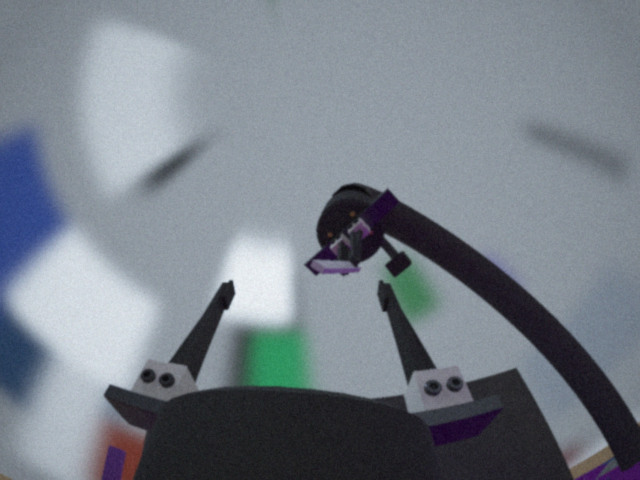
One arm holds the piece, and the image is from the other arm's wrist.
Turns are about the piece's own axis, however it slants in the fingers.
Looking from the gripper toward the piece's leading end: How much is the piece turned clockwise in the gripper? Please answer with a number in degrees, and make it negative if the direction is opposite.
+22
